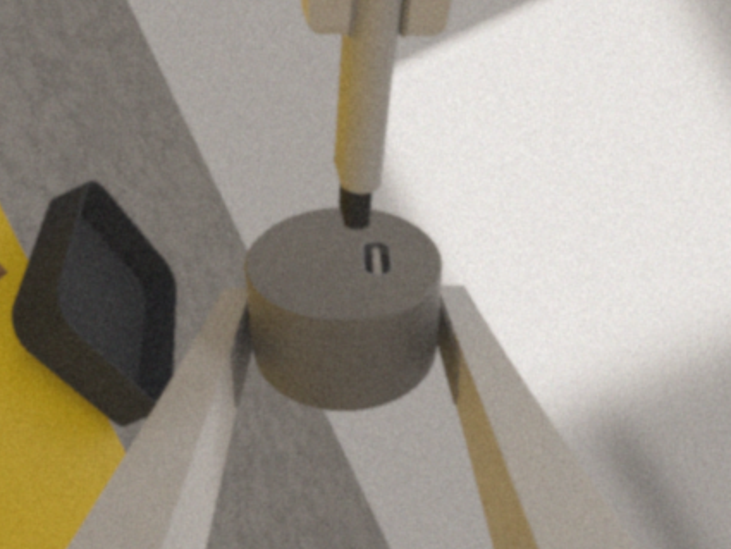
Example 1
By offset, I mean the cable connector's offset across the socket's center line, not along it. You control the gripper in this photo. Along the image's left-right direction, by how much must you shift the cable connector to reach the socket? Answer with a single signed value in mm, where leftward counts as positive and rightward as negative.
-5.0 mm

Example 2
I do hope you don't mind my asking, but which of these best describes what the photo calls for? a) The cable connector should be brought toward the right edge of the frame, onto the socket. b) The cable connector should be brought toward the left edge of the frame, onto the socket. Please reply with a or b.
a

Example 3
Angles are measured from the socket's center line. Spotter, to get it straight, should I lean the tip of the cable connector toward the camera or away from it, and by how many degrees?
Toward the camera, 2°

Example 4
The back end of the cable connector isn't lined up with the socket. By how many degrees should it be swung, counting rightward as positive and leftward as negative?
-5°

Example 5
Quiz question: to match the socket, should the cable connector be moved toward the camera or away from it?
Away from it

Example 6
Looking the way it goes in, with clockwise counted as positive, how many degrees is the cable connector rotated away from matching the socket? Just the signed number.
-8

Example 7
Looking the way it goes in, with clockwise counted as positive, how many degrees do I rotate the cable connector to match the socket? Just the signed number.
+8
